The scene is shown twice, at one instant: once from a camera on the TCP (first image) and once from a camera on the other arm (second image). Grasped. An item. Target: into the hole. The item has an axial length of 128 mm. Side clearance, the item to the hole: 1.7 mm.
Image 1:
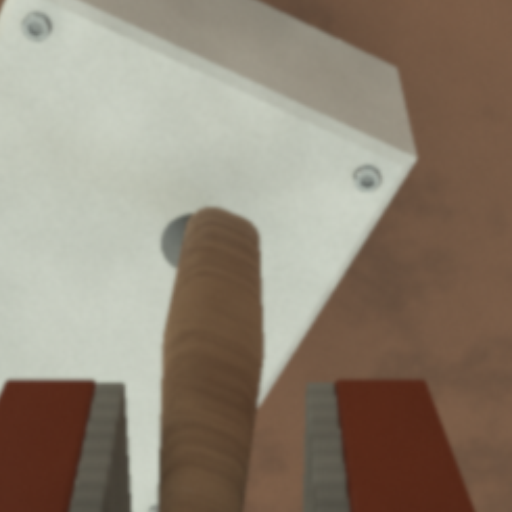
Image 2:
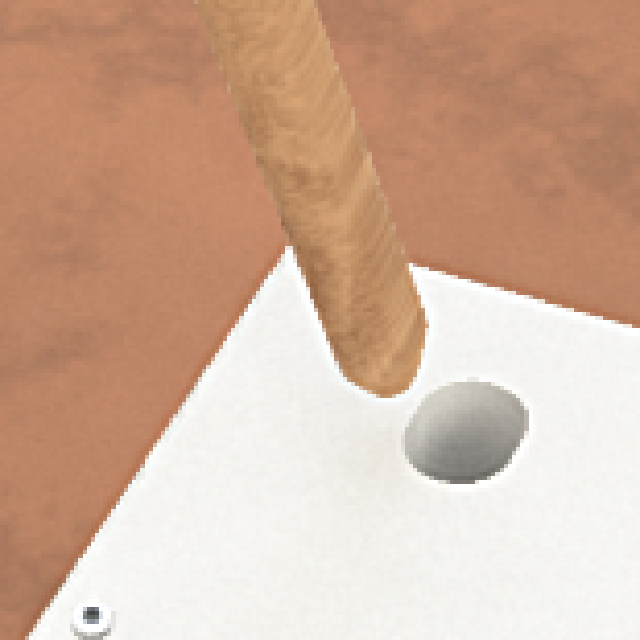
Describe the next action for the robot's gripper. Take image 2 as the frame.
Tilt the item's tail end 15° to the right, pivoting on its leading end. Roll it 3° clockwise, as seen from its tail end. Move the item 6.9 mm to the right and 2.6 mm nearer to the camera. Then slide it straight in.
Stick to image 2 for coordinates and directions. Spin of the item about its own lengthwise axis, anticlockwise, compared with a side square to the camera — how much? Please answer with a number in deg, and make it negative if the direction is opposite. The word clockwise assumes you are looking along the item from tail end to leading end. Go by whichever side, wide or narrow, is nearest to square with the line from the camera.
-34
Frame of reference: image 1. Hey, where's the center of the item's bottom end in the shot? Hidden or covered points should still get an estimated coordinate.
(223, 229)
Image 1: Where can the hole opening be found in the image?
(206, 249)
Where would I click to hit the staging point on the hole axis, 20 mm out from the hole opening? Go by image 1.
(195, 326)
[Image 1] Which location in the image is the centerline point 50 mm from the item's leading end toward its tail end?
(212, 364)
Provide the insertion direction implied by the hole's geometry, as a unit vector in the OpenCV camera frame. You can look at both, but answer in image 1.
[0.04, -0.44, 0.90]
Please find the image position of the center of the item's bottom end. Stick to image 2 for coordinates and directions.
(394, 373)
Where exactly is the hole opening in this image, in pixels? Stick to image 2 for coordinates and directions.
(465, 431)
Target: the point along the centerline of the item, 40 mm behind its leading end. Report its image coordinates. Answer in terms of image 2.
(274, 54)
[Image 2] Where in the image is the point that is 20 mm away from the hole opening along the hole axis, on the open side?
(469, 281)
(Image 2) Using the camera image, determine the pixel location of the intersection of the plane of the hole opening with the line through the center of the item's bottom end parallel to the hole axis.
(394, 412)
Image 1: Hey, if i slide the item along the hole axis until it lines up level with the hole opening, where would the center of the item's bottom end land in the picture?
(225, 211)
